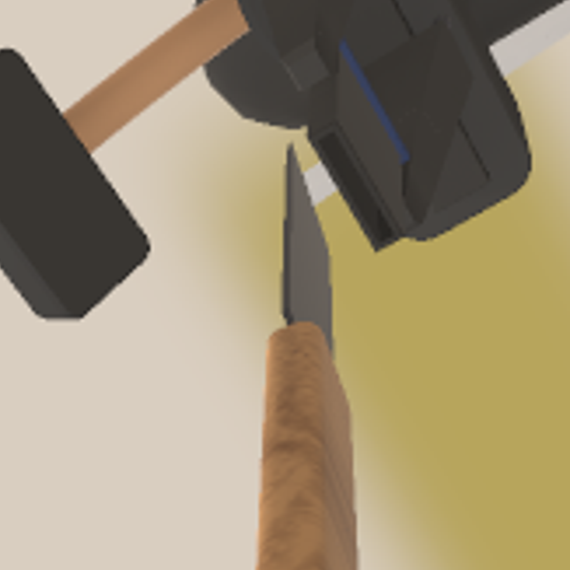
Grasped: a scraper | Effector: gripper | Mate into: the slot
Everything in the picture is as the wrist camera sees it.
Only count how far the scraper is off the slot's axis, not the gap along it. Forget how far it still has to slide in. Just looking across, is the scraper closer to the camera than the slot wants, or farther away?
closer
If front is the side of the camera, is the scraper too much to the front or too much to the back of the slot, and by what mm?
Too much to the front, 1.7 mm.
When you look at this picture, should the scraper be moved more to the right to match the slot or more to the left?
right
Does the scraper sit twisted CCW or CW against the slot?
It sits twisted 12° CW.
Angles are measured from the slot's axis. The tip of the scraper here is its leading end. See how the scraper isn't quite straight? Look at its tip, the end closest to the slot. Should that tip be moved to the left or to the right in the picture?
Right
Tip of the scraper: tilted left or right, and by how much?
Left by 2°
